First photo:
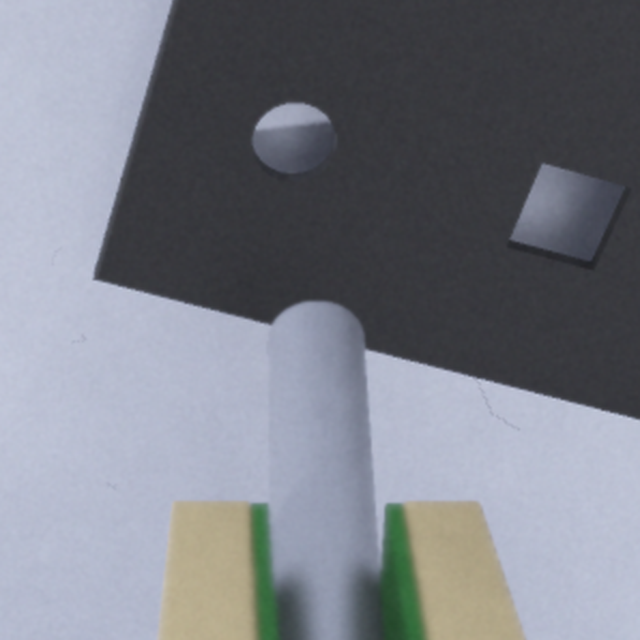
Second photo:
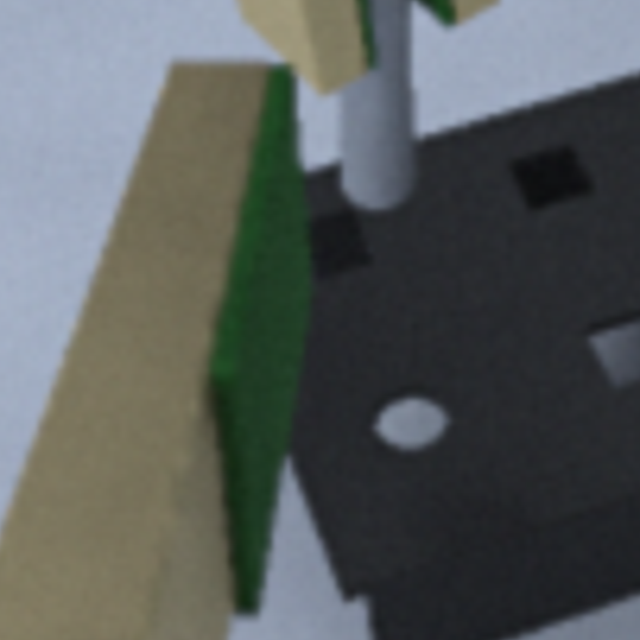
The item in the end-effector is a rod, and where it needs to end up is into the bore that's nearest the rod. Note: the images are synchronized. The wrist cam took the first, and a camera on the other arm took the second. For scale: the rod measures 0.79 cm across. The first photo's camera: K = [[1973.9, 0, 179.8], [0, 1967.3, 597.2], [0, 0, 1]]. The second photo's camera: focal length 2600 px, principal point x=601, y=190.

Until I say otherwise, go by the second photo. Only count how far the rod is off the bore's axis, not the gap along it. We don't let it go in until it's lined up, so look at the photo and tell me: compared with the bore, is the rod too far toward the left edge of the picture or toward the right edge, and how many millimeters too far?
Toward the left edge, 0.7 mm
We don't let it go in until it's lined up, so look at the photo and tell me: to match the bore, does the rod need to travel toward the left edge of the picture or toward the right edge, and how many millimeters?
Toward the right edge, 0.7 mm
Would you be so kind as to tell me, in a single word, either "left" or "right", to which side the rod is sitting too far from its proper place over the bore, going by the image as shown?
left
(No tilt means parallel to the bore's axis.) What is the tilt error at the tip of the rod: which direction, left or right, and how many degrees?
Left, 3°
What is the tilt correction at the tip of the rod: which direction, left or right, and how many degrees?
Right, 3°
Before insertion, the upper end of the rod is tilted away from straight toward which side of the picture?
Right
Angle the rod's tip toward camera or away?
toward
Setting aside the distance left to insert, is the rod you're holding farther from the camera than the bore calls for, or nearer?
Farther
